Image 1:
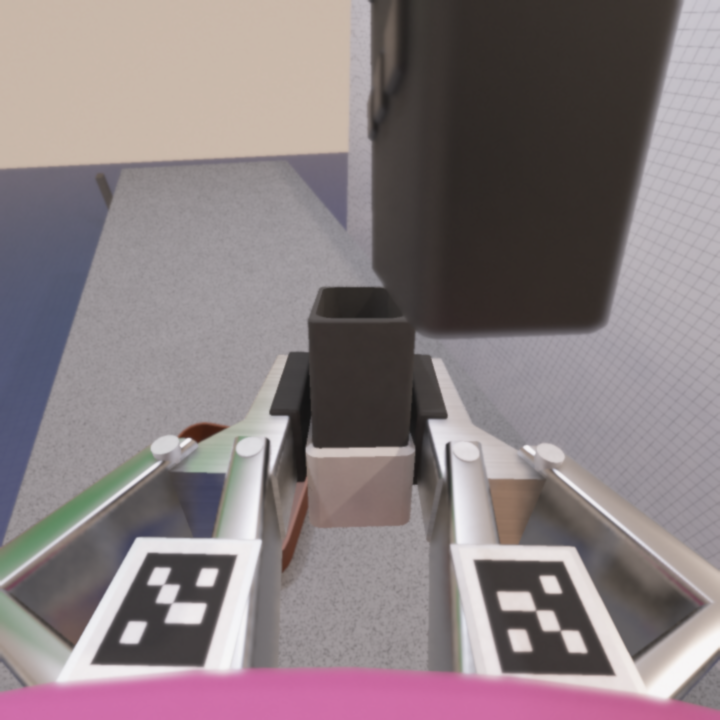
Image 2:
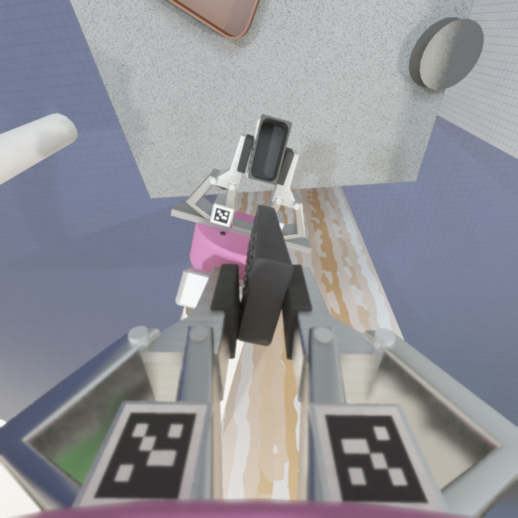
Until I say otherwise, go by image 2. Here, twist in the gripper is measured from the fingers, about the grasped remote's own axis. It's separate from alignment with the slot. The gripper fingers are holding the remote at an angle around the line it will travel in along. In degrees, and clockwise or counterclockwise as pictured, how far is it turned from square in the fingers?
13 degrees, clockwise

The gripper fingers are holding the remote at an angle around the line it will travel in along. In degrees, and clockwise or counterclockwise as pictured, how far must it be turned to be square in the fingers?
13 degrees, counterclockwise

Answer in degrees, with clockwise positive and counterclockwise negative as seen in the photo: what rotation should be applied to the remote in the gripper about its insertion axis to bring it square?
-13°

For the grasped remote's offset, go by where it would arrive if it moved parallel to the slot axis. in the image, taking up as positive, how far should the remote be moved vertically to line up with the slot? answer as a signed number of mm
+51 mm

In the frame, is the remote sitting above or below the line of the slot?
Below

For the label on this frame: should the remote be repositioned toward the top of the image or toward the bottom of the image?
Top

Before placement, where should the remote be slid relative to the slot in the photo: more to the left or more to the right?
It should be slid more to the right.

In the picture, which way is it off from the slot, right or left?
left

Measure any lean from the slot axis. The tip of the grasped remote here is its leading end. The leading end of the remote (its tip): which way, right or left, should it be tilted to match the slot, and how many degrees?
Left, 2°

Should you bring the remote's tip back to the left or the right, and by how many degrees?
The left, 2°

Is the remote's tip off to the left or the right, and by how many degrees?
The right, 2°
